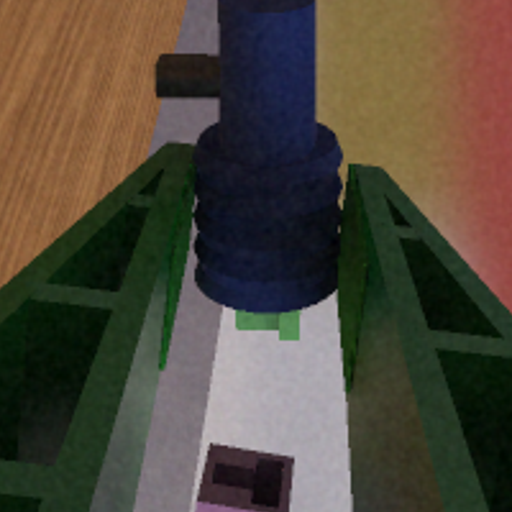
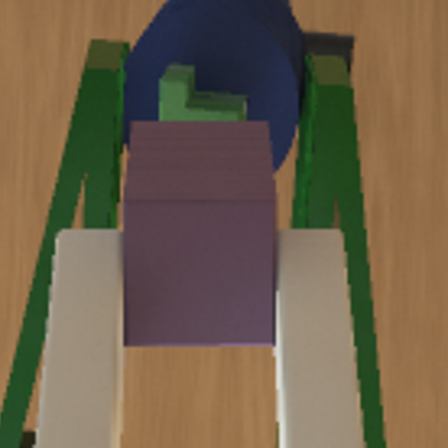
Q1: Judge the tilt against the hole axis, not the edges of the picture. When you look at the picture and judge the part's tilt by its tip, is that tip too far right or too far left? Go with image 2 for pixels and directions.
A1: The tip is too far left.
